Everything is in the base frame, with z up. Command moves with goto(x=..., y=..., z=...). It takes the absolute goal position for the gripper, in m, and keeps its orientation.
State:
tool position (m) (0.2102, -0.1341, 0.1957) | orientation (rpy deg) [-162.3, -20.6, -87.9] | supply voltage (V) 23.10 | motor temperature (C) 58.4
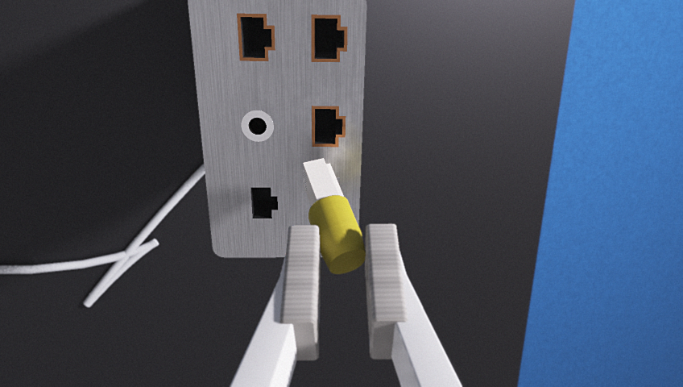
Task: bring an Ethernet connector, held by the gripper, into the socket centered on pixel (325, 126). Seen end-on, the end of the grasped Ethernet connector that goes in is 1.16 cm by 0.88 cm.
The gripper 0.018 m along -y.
goto(x=0.2102, y=-0.1521, z=0.1957)
